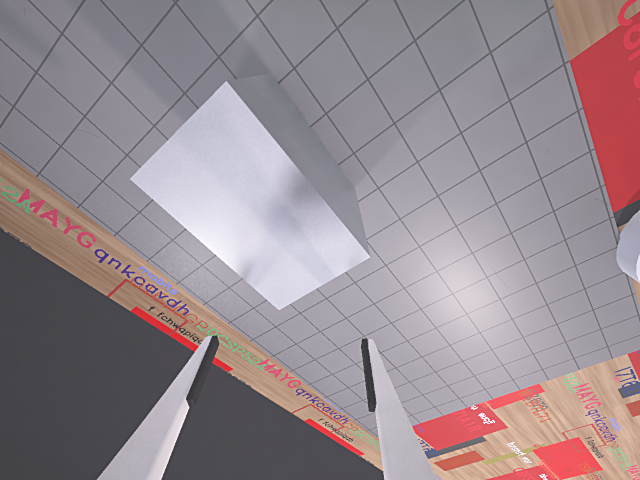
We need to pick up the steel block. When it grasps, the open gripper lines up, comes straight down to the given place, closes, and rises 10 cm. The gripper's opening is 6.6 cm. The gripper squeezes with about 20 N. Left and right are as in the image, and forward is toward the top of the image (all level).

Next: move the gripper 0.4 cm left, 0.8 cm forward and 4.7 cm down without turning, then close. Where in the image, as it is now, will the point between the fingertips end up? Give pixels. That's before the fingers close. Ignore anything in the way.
(291, 265)

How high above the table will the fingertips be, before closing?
5.4 cm

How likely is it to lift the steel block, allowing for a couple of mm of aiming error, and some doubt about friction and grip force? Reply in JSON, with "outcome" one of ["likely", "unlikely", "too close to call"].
{"outcome": "unlikely"}
